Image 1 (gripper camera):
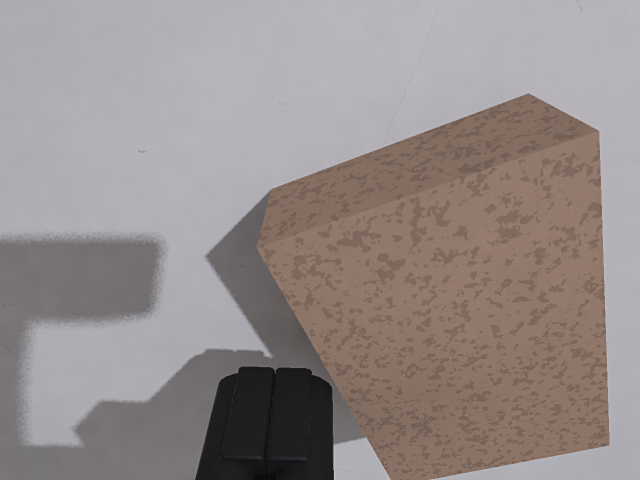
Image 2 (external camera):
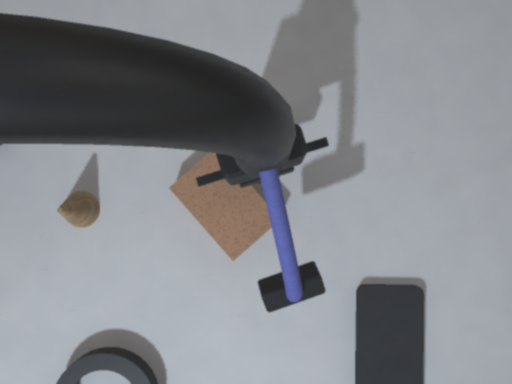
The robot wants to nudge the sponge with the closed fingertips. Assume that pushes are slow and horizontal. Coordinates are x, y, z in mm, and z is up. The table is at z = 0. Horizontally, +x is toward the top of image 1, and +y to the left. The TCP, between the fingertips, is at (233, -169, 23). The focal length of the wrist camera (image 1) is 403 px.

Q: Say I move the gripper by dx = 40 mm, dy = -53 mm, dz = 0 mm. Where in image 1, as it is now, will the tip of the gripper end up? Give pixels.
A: (484, 288)

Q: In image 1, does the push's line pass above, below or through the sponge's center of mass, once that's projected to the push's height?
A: Above it

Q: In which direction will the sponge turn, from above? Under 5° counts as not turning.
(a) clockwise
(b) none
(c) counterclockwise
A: a

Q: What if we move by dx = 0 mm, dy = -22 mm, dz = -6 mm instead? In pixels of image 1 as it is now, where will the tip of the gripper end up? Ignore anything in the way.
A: (350, 376)

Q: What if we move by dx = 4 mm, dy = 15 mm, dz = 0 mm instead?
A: (226, 385)

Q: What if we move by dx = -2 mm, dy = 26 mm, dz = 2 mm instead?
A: (188, 404)

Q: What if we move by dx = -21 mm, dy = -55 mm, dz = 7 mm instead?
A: (455, 456)

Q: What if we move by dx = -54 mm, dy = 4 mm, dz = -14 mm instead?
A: (277, 450)
